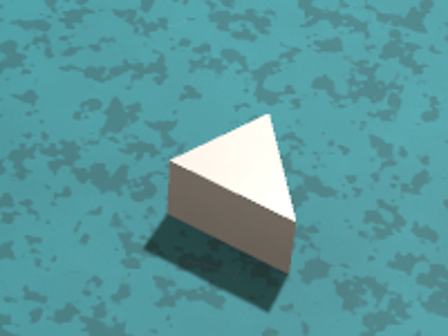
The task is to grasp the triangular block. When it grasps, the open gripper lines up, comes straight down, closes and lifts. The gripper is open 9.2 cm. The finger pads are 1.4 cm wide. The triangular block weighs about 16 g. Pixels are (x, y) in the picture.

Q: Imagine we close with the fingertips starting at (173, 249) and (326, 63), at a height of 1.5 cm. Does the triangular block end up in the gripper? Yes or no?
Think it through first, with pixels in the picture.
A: Way in: clear.
The fingers overlap it by 1.0 cm from their tips.
Width at the pads: 3.2 cm
Once gripped, the pads press on it head-on.
Weight: about 16 g
Center of mass: (242, 191), 0.6 cm horizontally from the middle of where it's gripped
The pads can hold that.
Answer: Yes
